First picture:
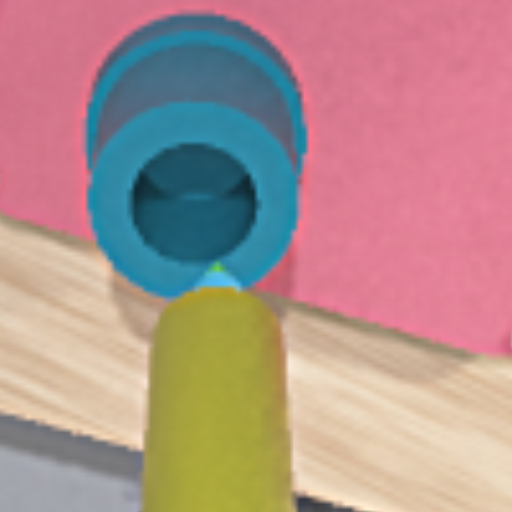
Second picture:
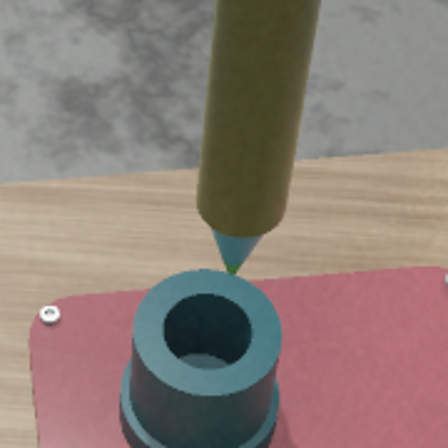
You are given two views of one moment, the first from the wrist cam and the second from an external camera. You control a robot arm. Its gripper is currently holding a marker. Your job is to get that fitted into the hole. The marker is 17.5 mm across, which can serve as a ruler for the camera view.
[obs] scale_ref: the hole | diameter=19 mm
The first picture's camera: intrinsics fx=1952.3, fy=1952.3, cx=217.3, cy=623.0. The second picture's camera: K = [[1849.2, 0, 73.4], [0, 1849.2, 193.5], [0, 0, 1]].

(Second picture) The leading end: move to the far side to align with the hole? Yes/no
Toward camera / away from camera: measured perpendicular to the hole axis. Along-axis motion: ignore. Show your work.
The second picture: leading end at (231, 271), hole at (207, 331)
The first picture: leading end at (217, 270), hole at (193, 204)
Let g be the gap along the axis, d the offset away from the second picture's camera, and s the offset to the right in the second picture
s ≈ 3.4 mm
In the second picture it looks 12.5 mm out along the axis: 0.54 g + 0.84 d - 0.01 s = 12.5
In the first picture it looks 8.8 mm out along the axis: 0.38 g - 0.8 d + 0.47 s = 8.8
Solving: g = 21.4 mm, d = 1.2 mm
Answer: No
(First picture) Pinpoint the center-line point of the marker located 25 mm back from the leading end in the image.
(217, 350)
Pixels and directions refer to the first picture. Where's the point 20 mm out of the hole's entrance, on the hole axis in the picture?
(192, 260)
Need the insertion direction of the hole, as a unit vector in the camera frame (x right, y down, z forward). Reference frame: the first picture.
[0.00, -0.56, 0.83]
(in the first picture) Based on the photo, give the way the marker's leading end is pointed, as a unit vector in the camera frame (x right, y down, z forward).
[0.00, -0.56, 0.83]
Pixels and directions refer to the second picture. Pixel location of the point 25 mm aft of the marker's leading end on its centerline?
(241, 198)
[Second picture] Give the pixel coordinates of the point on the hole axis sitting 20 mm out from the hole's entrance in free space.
(213, 278)
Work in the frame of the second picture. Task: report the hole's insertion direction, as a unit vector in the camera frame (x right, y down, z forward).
[-0.01, 0.59, 0.80]
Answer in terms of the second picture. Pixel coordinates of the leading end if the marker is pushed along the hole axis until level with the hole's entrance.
(224, 328)
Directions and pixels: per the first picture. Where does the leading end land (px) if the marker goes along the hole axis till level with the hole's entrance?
(217, 210)
